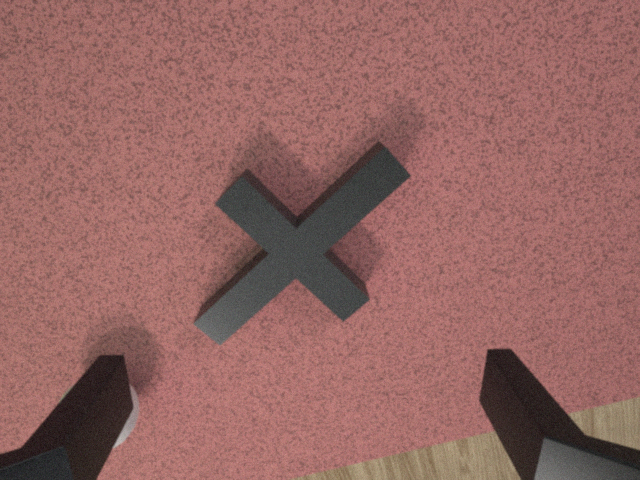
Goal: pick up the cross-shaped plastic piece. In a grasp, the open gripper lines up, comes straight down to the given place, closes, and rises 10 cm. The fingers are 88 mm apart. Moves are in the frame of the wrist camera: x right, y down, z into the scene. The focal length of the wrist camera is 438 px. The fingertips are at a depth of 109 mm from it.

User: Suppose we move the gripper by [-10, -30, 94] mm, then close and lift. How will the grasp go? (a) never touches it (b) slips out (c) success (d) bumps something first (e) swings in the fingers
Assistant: c

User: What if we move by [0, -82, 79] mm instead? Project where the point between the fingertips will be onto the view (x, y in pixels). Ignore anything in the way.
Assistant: [313, 129]

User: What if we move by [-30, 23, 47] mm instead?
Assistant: [228, 401]

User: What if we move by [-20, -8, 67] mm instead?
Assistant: [262, 306]

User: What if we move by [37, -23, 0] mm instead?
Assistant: [455, 286]
